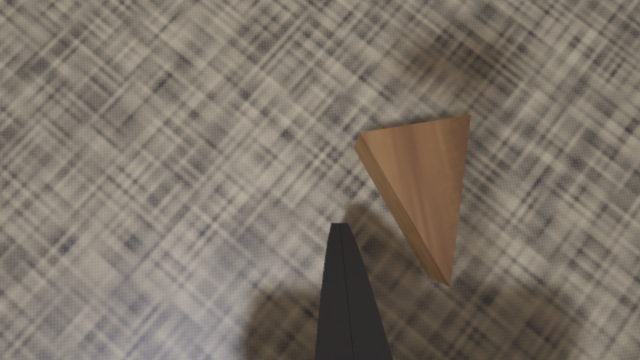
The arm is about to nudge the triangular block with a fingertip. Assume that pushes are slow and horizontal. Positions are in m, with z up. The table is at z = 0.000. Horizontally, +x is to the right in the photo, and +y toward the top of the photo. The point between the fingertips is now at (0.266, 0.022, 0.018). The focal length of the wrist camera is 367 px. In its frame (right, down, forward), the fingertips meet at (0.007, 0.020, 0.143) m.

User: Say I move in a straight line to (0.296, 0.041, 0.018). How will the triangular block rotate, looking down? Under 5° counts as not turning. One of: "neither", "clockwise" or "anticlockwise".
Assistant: neither

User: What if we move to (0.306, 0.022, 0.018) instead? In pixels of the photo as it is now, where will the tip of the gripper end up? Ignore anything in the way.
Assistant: (442, 230)
